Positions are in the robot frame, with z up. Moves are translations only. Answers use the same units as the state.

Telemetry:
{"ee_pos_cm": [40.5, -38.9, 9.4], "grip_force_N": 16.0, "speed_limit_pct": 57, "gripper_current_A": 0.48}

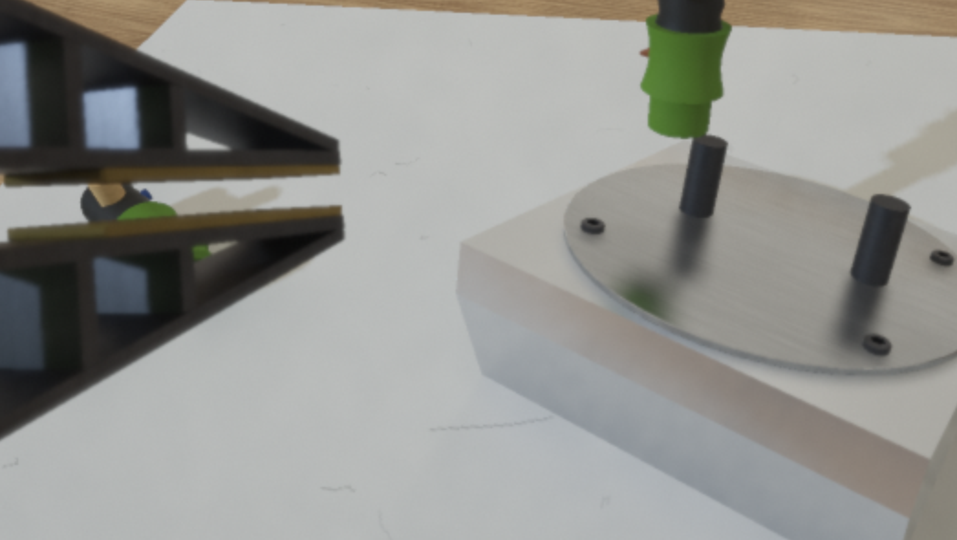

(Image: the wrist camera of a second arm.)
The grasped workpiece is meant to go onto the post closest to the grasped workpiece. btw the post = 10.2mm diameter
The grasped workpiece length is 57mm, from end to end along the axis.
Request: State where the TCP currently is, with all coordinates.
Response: [40.5, -38.9, 9.4]
